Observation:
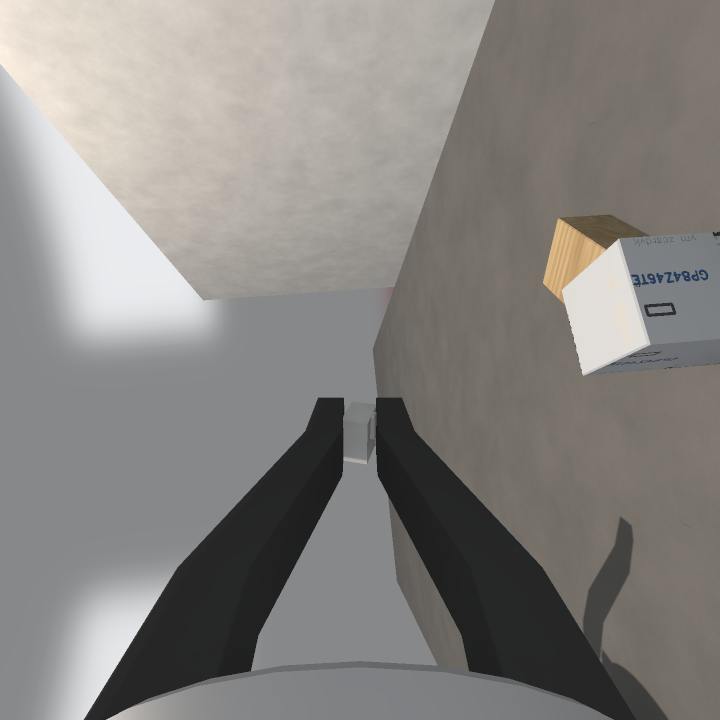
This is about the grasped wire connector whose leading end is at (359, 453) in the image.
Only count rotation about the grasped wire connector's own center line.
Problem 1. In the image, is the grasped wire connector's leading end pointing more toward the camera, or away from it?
Away

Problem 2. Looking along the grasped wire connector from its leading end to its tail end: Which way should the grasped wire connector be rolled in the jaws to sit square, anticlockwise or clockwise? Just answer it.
Clockwise
